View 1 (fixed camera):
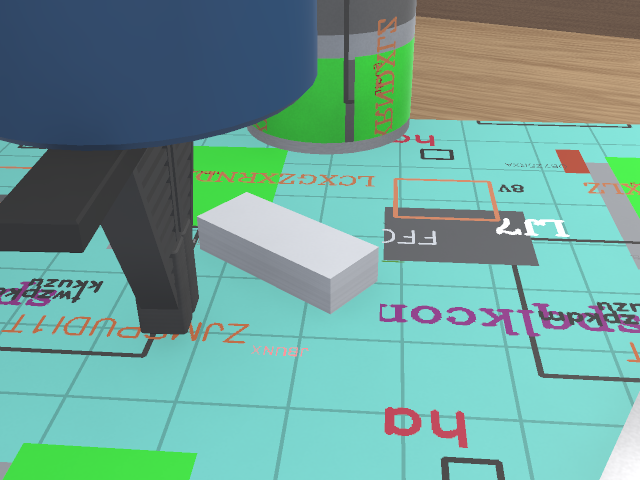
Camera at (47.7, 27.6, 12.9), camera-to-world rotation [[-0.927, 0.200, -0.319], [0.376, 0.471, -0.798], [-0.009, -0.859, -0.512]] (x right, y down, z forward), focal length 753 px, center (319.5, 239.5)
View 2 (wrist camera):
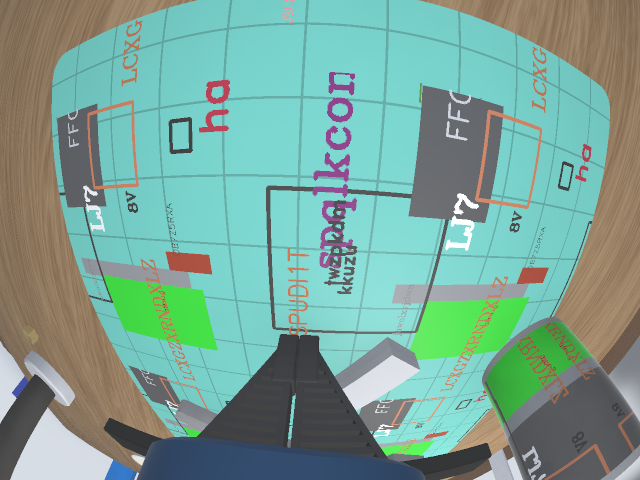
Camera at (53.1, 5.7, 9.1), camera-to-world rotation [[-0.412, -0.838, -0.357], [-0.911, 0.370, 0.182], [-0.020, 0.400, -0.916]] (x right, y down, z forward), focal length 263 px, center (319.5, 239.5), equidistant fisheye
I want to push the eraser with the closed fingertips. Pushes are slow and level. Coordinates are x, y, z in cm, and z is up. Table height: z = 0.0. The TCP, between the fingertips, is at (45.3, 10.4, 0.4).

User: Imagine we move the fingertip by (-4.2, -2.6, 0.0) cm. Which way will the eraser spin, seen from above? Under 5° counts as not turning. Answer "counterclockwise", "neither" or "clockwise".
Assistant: clockwise
